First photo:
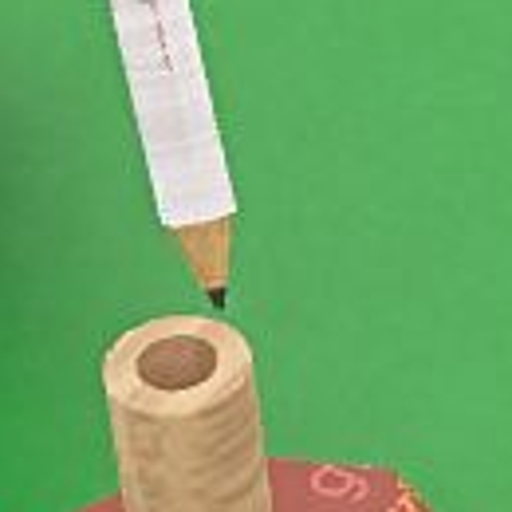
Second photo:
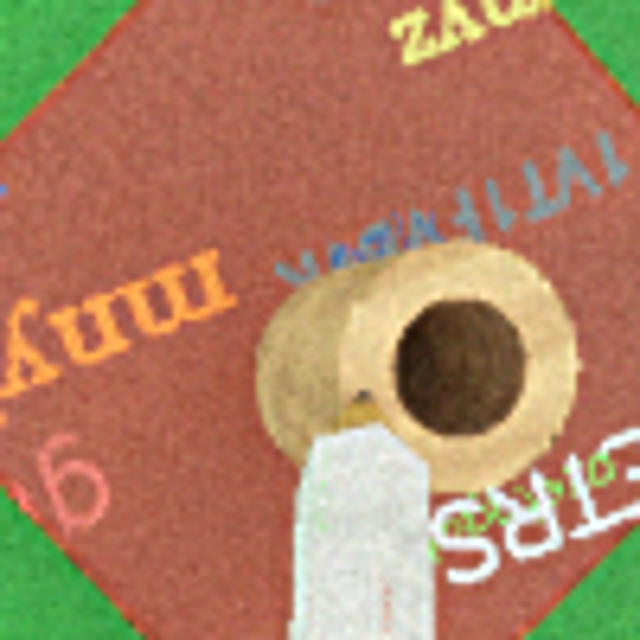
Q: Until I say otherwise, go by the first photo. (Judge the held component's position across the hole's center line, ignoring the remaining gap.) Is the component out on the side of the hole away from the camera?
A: Yes
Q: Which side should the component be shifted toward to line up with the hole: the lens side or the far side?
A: the lens side
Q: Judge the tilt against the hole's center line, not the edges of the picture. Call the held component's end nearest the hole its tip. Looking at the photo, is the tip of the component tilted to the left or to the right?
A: To the right.
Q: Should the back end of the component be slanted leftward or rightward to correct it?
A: It should be slanted rightward.
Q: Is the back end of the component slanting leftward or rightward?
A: It slants leftward.
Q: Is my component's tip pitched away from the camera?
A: No.
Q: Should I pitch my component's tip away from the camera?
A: Yes.
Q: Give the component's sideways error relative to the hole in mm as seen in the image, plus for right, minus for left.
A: +5.7 mm
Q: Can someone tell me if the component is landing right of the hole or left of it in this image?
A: It's landing right of it.
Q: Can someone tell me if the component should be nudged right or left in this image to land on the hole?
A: It should be nudged left.
